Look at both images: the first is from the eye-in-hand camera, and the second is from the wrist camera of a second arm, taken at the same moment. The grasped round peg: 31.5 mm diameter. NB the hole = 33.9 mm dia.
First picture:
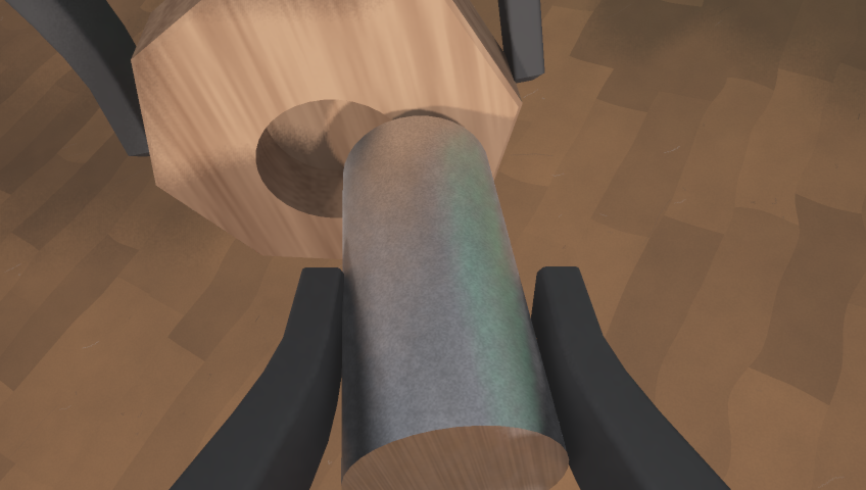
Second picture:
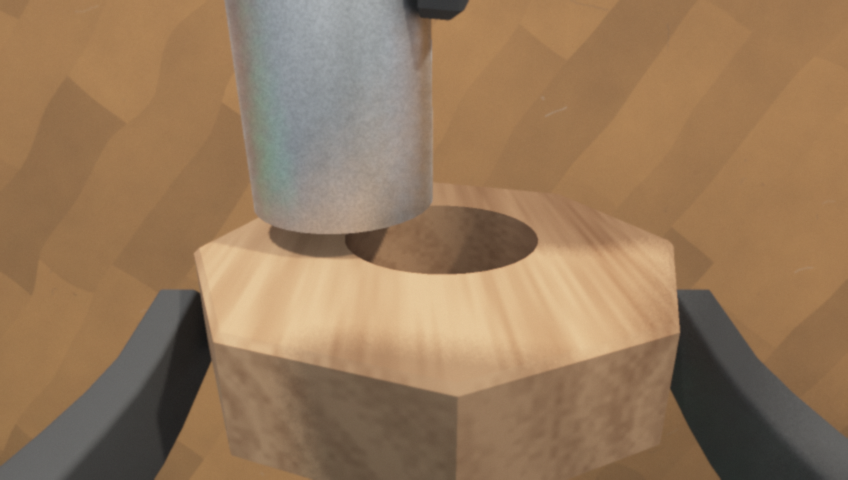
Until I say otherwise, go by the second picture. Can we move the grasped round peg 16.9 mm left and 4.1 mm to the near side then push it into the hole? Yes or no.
No. That move goes the wrong way. Tilt the grasped round peg's tail end 3° to the far side, pivoting on its tip. Shift the grasped round peg 16.9 mm right and 4.1 mm to the near side. Then push it straight in.
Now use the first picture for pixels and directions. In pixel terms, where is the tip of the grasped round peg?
[416, 178]
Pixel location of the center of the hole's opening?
[335, 164]
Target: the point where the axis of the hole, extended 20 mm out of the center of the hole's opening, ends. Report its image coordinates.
[334, 231]
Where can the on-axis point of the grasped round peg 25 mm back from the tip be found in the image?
[427, 263]
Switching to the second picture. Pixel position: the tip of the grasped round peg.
[344, 198]
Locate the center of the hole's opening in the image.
[440, 234]
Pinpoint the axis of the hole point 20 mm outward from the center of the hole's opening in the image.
[441, 121]
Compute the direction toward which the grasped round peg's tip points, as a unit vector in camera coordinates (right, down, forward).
[0.02, 0.91, 0.41]
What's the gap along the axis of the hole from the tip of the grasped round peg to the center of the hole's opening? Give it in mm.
5.8 mm
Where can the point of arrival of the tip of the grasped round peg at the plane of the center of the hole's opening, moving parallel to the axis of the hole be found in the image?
[346, 229]
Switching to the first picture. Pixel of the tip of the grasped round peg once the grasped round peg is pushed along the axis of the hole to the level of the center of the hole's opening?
[414, 160]
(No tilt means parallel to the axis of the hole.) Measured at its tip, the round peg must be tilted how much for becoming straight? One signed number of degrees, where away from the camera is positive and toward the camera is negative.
-3°
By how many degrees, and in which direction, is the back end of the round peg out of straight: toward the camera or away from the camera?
3°, toward the camera
